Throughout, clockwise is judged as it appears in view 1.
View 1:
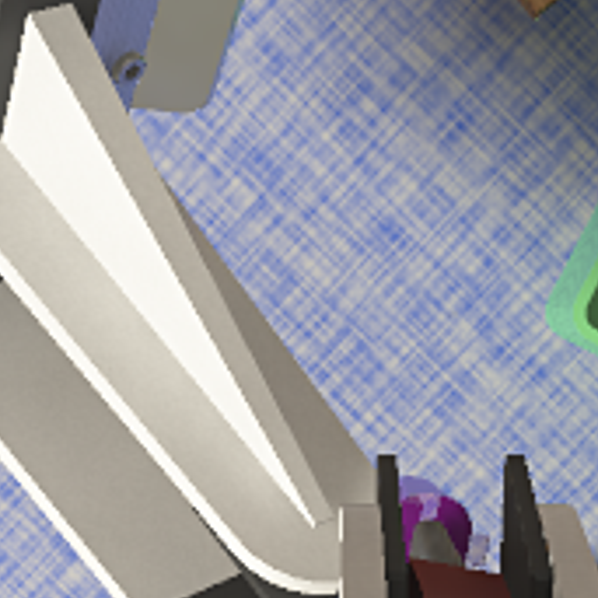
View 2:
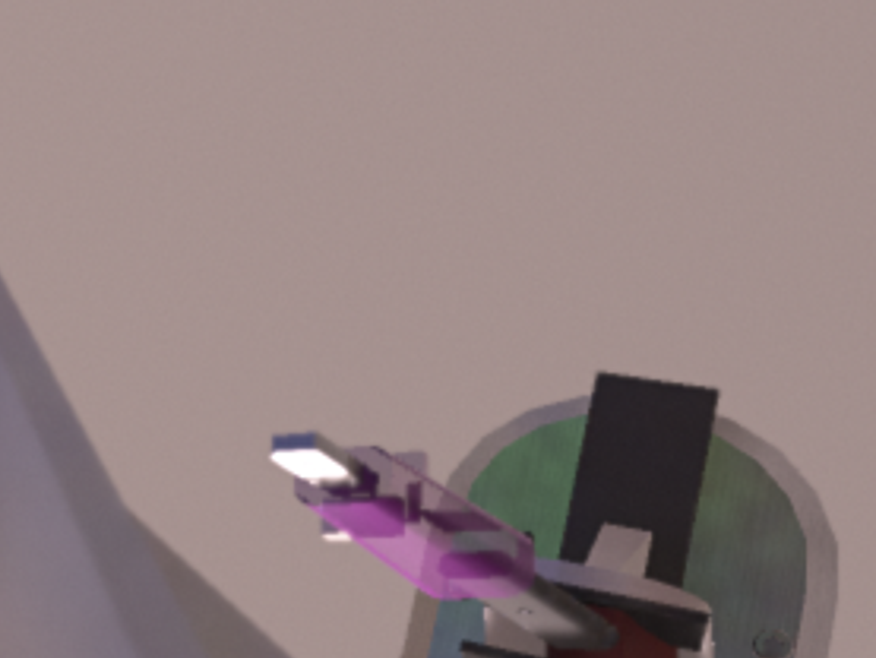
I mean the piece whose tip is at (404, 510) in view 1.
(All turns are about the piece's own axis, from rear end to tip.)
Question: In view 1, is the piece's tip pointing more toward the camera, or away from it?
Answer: away

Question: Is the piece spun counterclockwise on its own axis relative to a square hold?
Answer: no
